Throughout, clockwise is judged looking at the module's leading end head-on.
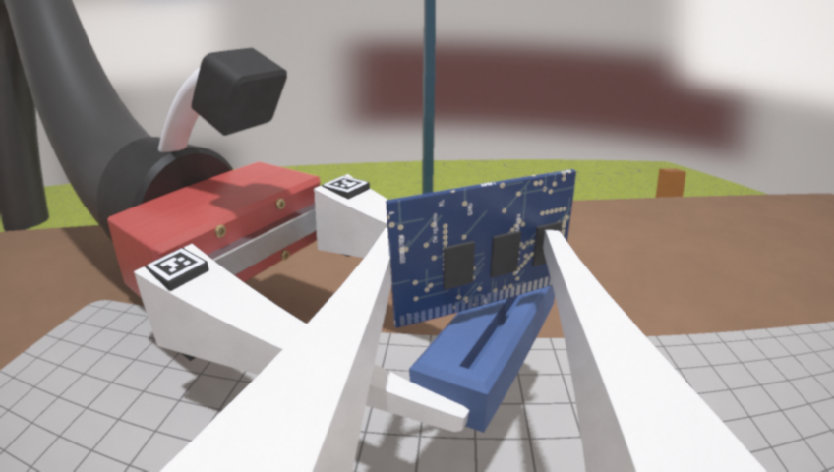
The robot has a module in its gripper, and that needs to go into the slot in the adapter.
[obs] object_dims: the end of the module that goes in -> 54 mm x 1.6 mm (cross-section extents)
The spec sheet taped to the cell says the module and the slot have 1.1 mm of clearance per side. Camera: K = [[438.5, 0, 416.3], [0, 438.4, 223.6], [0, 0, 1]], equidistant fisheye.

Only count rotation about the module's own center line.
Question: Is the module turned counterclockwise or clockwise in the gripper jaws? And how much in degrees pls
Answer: 25.7 degrees clockwise

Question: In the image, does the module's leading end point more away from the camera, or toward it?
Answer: Away
